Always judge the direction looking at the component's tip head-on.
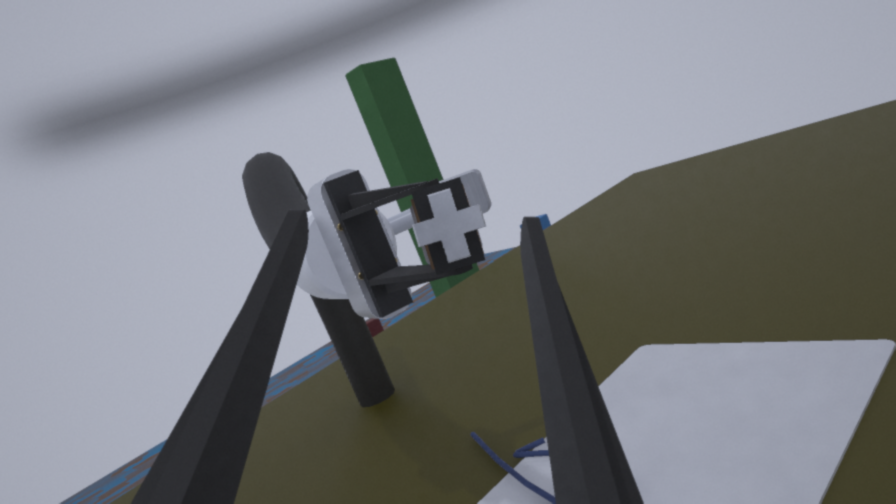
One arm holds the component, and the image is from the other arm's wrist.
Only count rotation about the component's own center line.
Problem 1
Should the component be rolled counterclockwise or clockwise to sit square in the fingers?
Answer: counterclockwise
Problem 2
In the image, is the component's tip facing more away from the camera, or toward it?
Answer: toward
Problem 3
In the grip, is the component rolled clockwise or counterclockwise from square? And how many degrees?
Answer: 5° clockwise
